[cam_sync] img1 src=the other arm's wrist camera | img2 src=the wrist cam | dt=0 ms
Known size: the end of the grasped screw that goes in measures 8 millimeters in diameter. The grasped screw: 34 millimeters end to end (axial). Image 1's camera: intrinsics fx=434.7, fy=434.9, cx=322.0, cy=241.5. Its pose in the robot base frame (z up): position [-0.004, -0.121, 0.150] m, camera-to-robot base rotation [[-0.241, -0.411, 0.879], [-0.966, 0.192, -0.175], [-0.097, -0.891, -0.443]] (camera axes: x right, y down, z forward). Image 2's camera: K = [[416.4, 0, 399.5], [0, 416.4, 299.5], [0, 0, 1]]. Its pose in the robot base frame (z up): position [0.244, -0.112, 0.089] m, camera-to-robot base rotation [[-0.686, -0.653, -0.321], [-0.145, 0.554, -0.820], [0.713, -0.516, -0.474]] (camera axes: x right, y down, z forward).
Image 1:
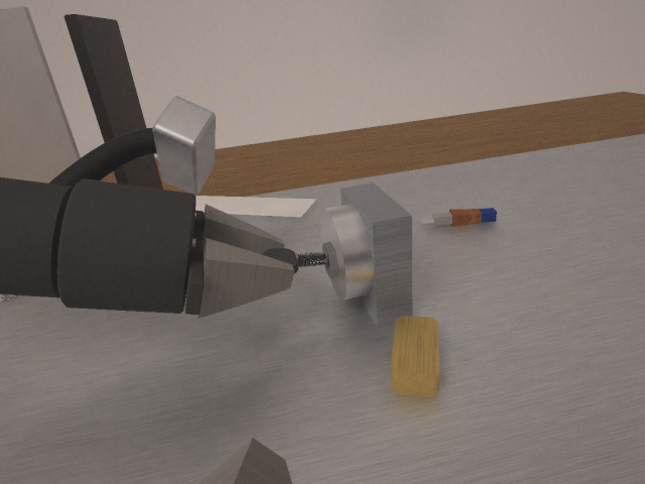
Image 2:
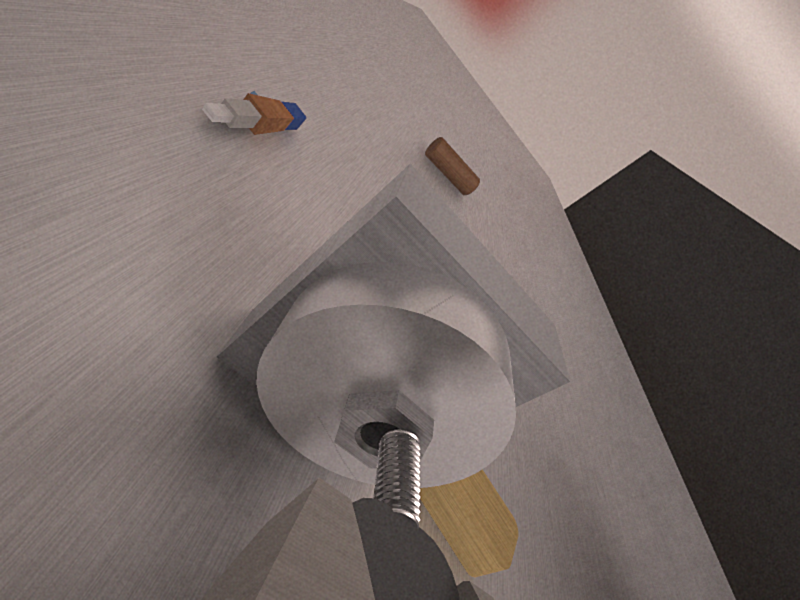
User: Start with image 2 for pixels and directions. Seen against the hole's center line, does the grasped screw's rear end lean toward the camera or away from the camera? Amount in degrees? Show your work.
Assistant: If it were straight, the grasped screw would be seen about 53° from end-on
It's seen about 48° from end-on
Its rear end leans 53 - 48 = 5° toward the camera, so its leading end points away from the camera
Answer: 5° toward
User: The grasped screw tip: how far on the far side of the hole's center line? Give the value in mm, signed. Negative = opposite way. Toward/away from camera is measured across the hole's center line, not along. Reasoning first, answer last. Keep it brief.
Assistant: Image 2: leading end at (400, 443), hole at (381, 440)
Image 1: leading end at (326, 258), hole at (326, 261)
Let g be the gap along the axis, d the offset away from image 2's camera, and s the offset to the right in image 2
s ≈ 3.6 mm
In image 2 it looks -0.2 mm out along the axis: 0.8 g + 0.59 d - 0.02 s = -0.2
In image 1 it looks -1.6 mm across the axis (down is positive): 0.99 d - 0.16 s = -1.6
Solving: g = 0.6 mm, d = -1.0 mm
Answer: -1.0
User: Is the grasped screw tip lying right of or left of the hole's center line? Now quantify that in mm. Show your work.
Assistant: Leading end at (400, 443), hole at (381, 440)
Gap along the axis ≈ 0.6 mm
Pushed straight in, it lands at (400, 440)
Its miss has a component of 18.7 px right
Scale that way ≈ 5.14 px/mm
Offset = 18.7 / 5.14 = 3.6 mm
Answer: 3.6 mm right
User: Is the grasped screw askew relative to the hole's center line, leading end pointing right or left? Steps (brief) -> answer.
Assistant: Leading end at (400, 443)
20 mm back along its center line: (393, 547)
If it were straight, that would be at (381, 552)
The difference has a component of 10.2 px right
At about 6.6 px/mm, that's 10.2 / 6.6 = 1.5 mm
Its rear end leans asin(1.5 / 20) = 4° that way, so its leading end points left
Answer: left
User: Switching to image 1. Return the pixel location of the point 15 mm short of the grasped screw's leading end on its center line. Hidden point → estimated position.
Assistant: (299, 260)
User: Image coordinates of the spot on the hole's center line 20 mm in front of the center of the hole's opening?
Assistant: (291, 268)
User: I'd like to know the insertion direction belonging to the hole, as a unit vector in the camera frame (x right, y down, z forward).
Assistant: [0.97, -0.19, 0.17]
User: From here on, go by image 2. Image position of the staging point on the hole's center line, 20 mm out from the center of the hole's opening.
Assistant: (358, 546)
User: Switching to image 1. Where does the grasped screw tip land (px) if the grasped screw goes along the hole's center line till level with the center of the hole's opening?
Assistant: (327, 257)
